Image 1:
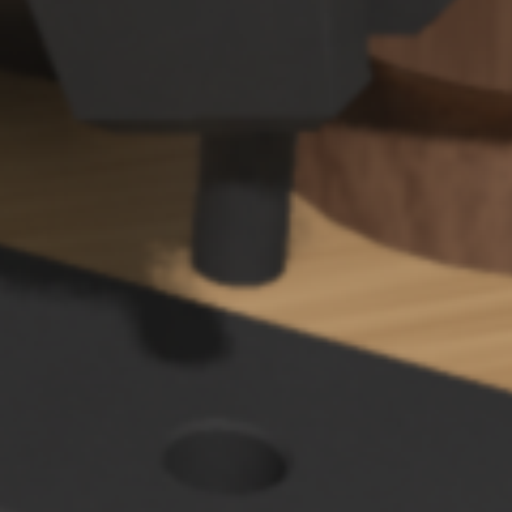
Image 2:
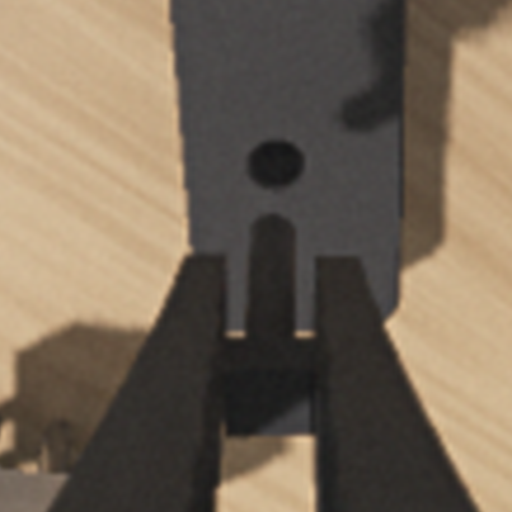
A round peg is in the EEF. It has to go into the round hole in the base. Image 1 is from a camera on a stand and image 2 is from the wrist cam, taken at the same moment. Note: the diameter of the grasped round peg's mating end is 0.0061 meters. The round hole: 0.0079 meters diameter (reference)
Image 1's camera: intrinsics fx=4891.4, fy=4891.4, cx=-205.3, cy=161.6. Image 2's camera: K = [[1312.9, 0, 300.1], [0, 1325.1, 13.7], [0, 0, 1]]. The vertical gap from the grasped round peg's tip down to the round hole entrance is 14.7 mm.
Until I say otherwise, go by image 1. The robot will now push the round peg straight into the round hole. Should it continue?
Yes. It's lined up and straight, so slide it straight in.
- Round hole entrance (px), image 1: (224, 456)
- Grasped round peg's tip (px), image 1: (237, 263)
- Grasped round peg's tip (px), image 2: (272, 232)
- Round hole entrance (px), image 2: (277, 165)
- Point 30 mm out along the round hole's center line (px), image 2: (274, 315)
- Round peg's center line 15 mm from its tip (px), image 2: (270, 313)
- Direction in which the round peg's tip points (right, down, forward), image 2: [0.00, -0.49, 0.87]
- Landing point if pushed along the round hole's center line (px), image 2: (273, 164)
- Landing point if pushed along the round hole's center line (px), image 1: (220, 459)
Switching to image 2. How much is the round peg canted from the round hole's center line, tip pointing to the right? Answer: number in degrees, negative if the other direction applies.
0
